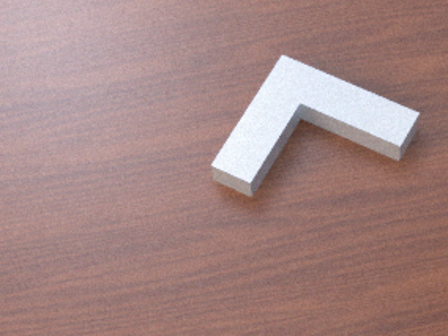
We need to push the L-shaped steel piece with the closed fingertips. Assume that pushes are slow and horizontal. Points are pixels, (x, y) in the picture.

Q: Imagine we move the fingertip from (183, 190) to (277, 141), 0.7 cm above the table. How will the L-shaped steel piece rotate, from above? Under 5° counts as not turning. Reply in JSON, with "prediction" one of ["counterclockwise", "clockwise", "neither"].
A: {"prediction": "neither"}
